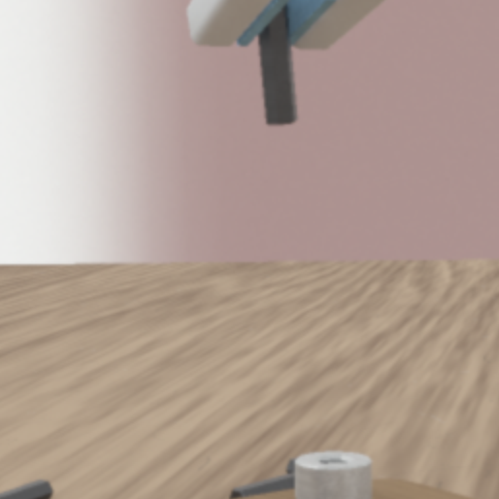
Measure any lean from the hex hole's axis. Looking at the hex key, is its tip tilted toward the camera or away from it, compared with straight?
away
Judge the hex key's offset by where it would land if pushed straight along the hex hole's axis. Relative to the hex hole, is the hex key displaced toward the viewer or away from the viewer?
Toward the viewer
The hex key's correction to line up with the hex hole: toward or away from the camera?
Away
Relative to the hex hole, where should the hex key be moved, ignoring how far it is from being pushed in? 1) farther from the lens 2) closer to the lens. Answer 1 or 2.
1
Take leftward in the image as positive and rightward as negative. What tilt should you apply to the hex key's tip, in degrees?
4°
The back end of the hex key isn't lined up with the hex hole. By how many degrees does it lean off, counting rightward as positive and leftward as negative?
-4°
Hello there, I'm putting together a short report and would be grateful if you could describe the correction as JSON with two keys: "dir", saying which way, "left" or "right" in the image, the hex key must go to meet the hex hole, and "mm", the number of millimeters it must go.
{"dir": "right", "mm": 8.9}
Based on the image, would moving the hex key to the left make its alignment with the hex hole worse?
Yes
